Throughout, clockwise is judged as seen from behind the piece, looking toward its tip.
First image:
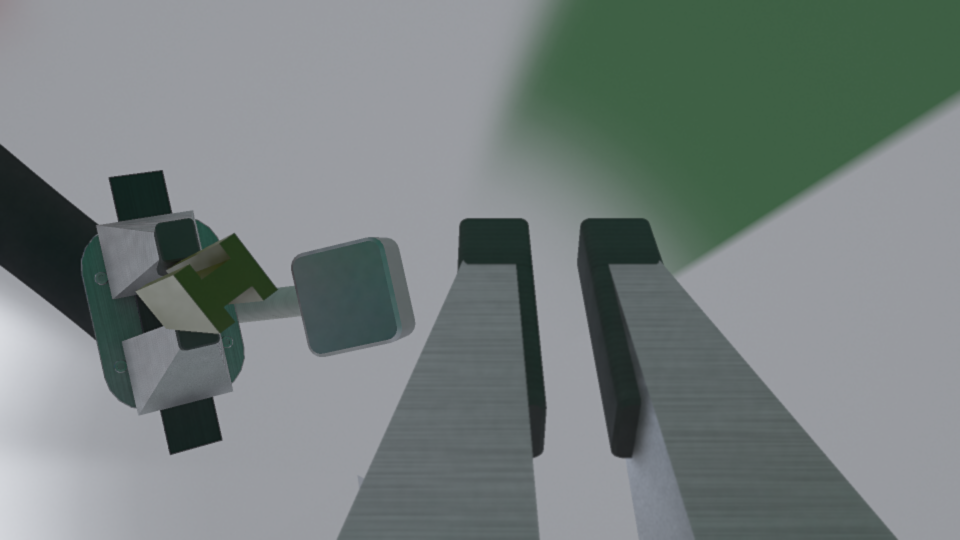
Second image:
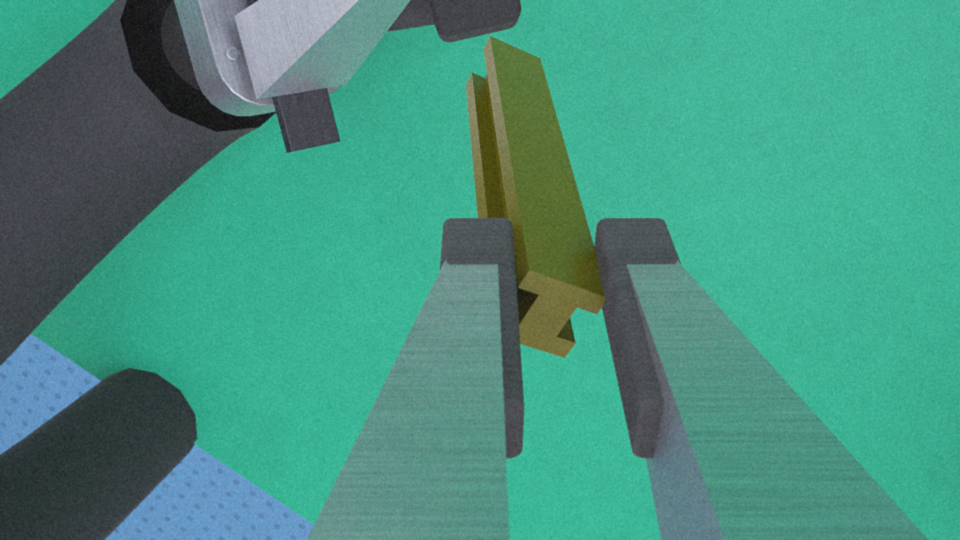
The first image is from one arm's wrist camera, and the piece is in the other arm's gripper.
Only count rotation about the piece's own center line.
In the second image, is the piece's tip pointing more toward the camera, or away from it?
Away
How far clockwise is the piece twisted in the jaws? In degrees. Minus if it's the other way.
26
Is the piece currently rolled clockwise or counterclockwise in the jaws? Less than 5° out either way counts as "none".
Clockwise
